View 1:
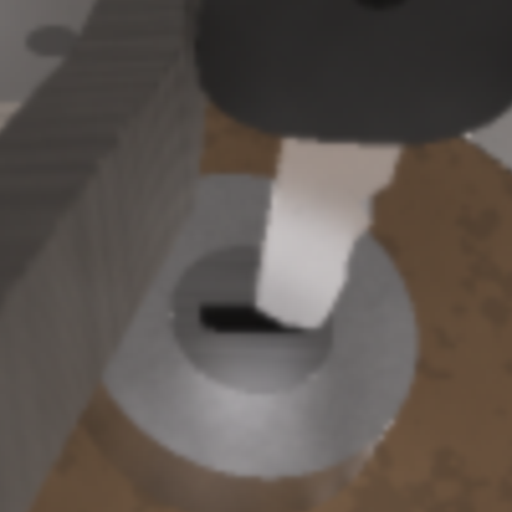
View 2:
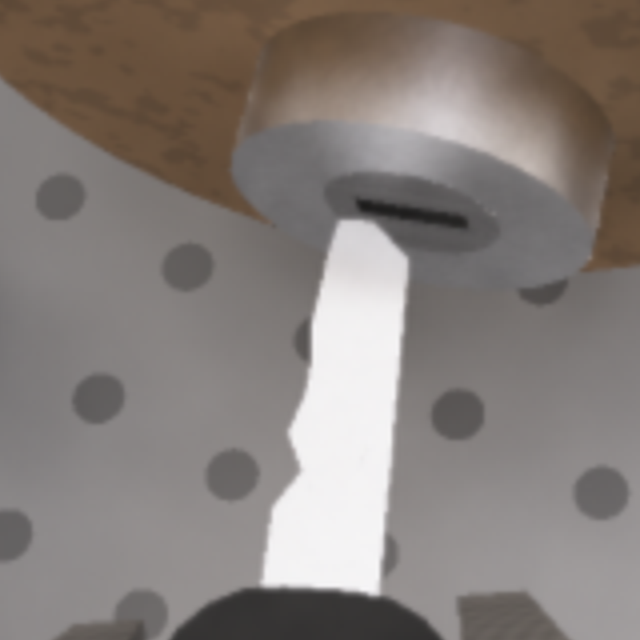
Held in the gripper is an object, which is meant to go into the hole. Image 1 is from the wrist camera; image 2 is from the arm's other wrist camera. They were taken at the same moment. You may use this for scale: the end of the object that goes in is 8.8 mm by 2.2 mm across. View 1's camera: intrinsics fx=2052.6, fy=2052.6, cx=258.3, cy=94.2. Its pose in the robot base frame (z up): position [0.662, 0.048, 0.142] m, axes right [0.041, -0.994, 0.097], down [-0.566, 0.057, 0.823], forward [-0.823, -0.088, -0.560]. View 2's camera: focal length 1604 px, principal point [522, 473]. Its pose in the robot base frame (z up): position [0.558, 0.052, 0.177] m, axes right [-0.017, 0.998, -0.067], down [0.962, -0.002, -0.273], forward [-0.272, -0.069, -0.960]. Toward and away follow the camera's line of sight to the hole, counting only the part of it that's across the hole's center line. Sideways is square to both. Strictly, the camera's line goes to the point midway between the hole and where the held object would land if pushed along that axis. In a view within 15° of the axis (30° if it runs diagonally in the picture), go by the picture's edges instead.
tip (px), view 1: [303, 315]
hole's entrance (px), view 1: [252, 318]
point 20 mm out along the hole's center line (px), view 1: [306, 199]
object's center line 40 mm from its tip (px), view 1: [361, 55]
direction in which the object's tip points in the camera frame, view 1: [-0.09, 0.56, 0.83]
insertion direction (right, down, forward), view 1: [-0.22, 0.57, 0.79]
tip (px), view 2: [357, 226]
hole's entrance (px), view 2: [412, 213]
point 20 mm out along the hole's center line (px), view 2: [357, 441]
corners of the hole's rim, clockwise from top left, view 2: [354, 197], [466, 215], [469, 229], [359, 212]
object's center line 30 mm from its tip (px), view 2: [321, 583]
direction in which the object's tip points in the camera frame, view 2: [0.06, -0.96, 0.28]
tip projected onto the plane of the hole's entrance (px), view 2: [363, 201]
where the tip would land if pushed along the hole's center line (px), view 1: [297, 327]
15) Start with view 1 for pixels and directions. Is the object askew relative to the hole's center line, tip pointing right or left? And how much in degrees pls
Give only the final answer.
right, 7°
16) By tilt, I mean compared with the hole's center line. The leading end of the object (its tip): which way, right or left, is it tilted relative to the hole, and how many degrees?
Right, 7°
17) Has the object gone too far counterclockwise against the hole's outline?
No
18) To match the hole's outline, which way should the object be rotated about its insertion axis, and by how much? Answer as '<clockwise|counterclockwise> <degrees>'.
counterclockwise 7
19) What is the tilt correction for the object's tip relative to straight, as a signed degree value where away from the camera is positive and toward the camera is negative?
-5°
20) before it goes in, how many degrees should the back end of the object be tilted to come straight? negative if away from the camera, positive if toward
-5°
